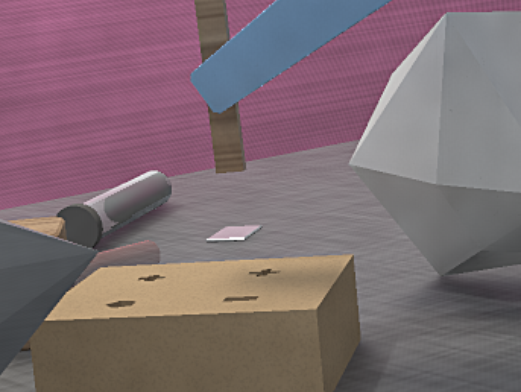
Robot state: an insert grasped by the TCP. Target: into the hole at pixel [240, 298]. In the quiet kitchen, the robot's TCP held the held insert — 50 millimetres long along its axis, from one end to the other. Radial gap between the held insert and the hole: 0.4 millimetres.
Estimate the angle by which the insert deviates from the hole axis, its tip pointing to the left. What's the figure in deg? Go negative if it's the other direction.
-1

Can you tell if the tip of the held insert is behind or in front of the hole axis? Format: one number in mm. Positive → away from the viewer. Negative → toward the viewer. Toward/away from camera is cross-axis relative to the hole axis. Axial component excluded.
44.9

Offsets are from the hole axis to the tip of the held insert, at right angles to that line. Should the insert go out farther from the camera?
No

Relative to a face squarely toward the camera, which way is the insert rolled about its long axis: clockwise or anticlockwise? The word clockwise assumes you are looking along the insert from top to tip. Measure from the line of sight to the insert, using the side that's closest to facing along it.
Clockwise

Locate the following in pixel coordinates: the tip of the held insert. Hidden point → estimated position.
(231, 171)

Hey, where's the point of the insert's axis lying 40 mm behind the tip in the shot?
(213, 25)

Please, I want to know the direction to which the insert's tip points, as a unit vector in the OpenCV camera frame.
[0.13, 0.98, 0.12]

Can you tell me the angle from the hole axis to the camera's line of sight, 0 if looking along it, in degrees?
78°

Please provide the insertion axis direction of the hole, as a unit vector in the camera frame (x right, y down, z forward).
[0.11, 0.99, 0.13]

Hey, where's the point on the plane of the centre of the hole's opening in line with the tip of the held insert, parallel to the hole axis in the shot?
(240, 263)
